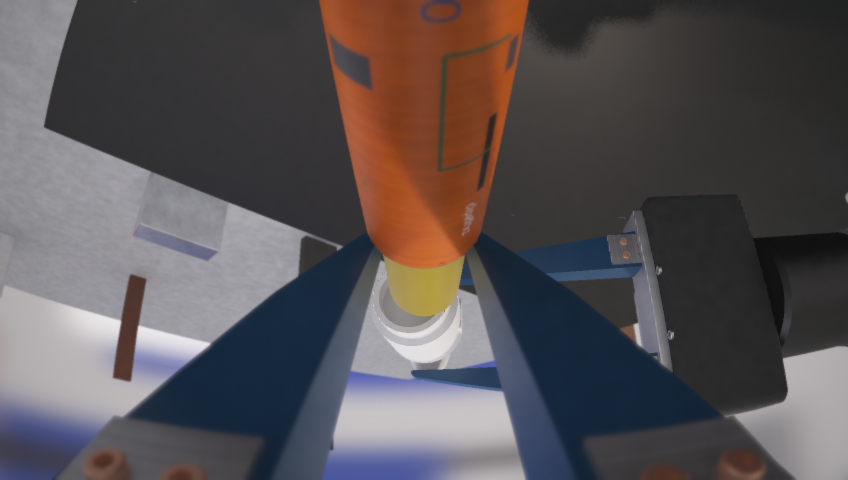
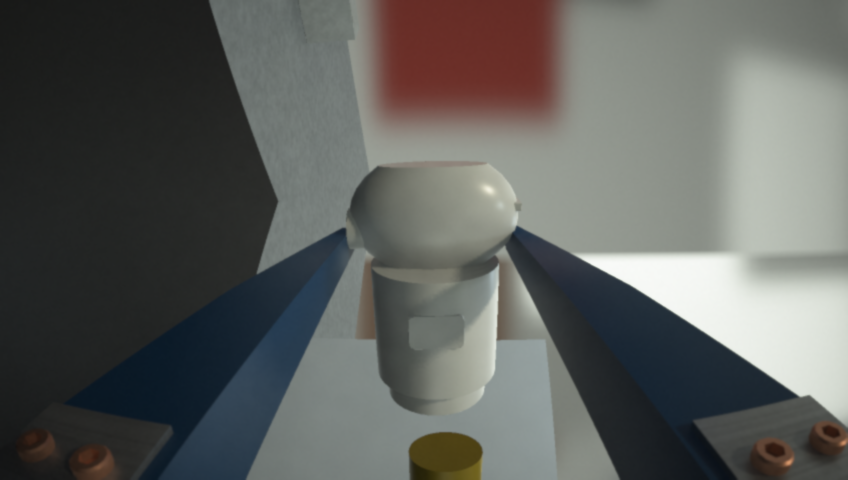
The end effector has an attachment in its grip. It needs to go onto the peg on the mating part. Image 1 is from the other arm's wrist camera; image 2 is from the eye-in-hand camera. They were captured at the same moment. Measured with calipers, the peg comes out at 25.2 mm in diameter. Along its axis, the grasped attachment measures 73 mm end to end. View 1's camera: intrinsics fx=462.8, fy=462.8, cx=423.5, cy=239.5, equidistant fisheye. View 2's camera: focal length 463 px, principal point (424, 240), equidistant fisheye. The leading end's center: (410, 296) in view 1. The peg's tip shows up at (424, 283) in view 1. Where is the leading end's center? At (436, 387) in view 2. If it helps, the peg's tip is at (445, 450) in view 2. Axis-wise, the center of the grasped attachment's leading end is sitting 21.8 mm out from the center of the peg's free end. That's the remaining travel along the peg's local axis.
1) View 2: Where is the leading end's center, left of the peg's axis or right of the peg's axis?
Left
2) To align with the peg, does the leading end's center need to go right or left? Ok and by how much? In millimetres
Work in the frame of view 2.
Right, 3.1 mm
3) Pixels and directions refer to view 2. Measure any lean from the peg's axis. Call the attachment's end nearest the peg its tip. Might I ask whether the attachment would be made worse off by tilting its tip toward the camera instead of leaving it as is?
No
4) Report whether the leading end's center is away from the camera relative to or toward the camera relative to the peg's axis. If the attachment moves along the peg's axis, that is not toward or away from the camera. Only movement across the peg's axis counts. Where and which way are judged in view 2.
Away
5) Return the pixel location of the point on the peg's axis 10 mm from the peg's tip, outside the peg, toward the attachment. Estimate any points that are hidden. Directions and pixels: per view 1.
(424, 292)
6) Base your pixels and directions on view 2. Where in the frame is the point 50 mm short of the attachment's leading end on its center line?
(434, 243)
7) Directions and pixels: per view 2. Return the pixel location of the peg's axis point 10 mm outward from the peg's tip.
(445, 426)
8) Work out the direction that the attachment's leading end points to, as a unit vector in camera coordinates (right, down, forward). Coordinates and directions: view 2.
[0.02, 0.96, 0.27]
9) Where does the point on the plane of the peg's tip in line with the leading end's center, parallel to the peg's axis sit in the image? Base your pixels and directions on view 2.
(436, 442)
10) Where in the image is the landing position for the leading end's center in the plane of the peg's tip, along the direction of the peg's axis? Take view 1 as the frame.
(408, 275)
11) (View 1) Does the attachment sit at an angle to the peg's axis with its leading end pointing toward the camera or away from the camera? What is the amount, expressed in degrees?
0 degrees
